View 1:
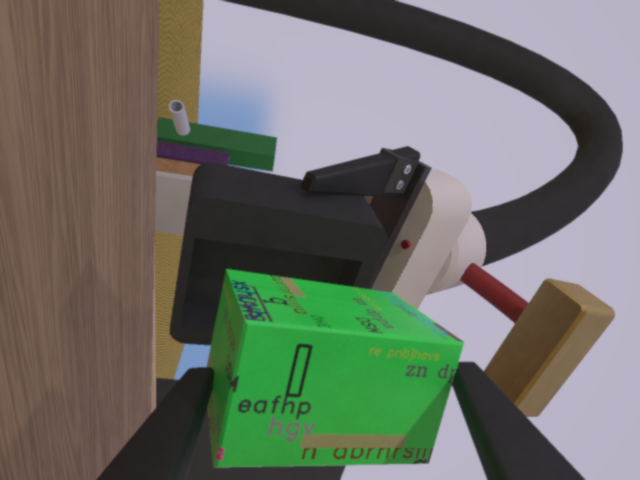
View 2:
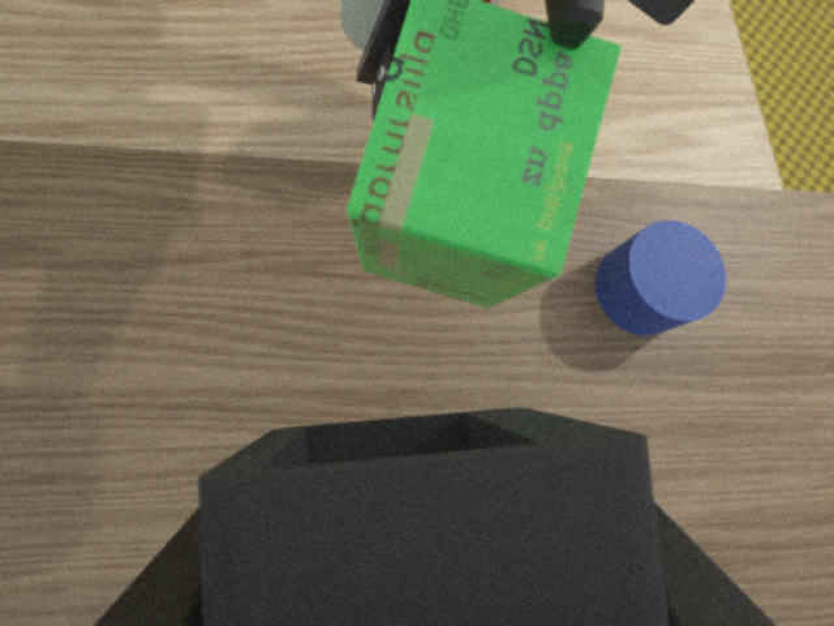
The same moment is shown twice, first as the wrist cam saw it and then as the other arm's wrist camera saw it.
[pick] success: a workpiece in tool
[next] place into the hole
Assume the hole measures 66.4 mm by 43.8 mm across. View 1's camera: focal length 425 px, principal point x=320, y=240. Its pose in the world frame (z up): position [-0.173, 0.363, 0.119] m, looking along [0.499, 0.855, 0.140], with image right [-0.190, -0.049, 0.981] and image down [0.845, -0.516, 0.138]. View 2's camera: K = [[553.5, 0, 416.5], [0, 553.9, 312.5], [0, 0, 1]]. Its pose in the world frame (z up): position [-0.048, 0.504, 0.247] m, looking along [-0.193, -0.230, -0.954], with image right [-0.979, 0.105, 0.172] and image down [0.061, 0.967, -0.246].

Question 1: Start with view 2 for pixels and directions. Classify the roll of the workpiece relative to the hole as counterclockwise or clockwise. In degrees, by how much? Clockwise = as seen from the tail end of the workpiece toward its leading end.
clockwise, 2°
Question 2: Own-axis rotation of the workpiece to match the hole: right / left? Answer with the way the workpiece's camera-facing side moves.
right
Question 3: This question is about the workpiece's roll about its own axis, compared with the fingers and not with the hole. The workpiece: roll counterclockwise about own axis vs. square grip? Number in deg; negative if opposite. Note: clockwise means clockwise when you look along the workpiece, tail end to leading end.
-15
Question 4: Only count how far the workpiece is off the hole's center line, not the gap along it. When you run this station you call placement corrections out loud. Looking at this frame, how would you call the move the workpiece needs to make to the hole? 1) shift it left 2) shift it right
1
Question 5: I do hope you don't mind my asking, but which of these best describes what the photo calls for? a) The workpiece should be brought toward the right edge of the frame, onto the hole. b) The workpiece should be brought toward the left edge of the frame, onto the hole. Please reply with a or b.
b
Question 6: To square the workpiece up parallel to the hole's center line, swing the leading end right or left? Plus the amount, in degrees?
right, 21°
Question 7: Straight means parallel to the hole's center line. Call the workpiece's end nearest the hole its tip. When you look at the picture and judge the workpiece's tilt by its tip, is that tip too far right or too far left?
The tip is too far left.
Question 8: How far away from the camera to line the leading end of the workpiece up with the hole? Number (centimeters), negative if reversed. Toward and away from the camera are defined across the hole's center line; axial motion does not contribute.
0.43
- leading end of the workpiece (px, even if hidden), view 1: x=303, y=332
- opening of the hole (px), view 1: x=271, y=294
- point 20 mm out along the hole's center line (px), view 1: x=276, y=329
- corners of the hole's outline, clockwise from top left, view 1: x=194, y=237, x=362, y=261, x=331, y=339, x=179, y=327
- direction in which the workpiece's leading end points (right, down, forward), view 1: [-0.30, -0.21, 0.93]
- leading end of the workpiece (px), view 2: x=436, y=274
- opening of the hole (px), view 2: x=393, y=432
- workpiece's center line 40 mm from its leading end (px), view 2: x=486, y=100
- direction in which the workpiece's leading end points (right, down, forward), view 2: [-0.28, 0.96, -0.09]
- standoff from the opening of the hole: 3.29 cm
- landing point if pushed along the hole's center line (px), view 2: x=449, y=430
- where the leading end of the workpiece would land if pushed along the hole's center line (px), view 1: x=290, y=273
